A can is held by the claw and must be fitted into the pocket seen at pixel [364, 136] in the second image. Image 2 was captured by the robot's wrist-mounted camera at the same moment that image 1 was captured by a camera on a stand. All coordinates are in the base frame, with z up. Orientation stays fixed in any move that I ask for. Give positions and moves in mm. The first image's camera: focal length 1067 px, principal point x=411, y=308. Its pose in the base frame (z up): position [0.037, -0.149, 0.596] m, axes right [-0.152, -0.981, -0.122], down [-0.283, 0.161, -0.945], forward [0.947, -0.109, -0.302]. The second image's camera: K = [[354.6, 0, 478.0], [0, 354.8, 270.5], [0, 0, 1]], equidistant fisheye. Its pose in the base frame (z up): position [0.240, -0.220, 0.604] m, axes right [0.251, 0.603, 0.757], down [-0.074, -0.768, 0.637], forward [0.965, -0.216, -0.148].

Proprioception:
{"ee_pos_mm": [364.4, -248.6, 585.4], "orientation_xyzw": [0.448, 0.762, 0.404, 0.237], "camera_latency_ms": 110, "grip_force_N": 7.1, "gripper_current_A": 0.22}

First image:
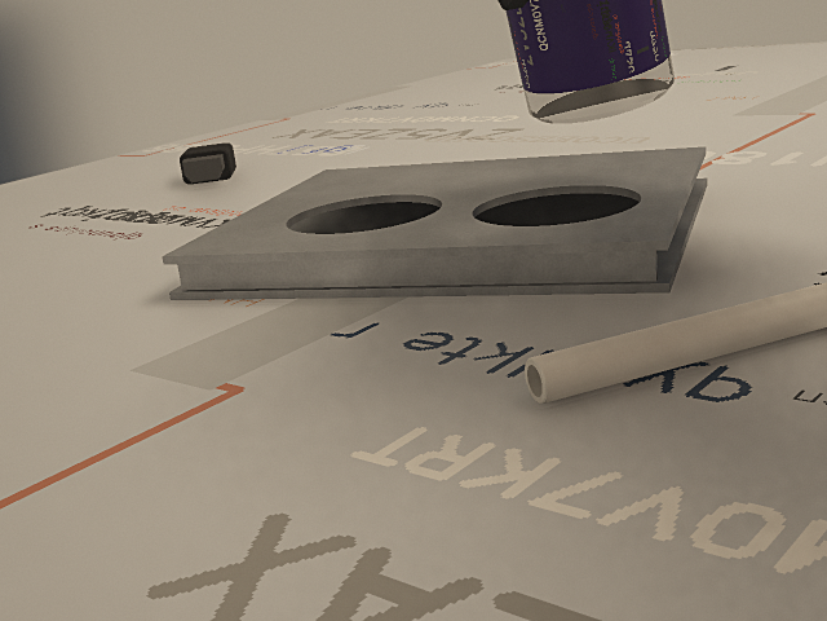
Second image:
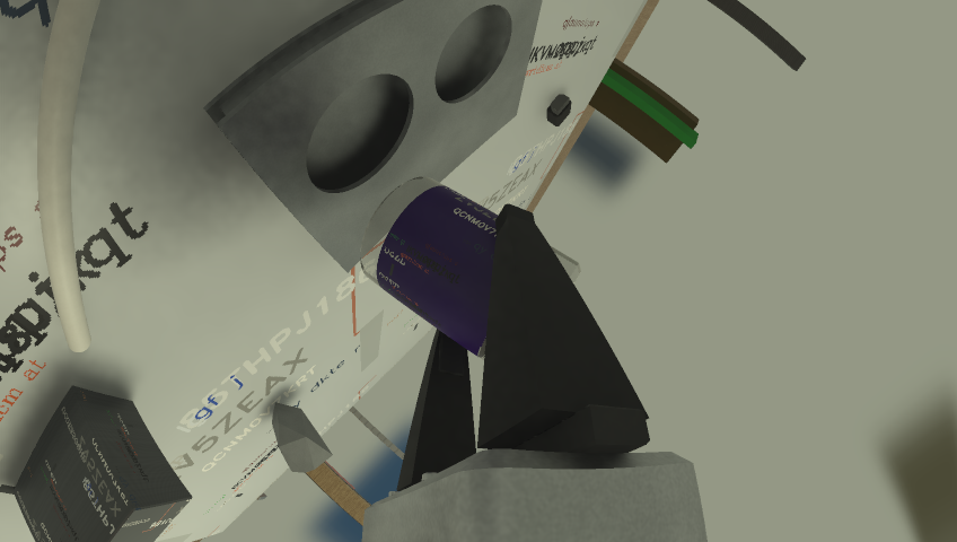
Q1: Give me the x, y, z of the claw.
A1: [364.4, -248.6, 585.4]
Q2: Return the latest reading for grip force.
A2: 7.1 N
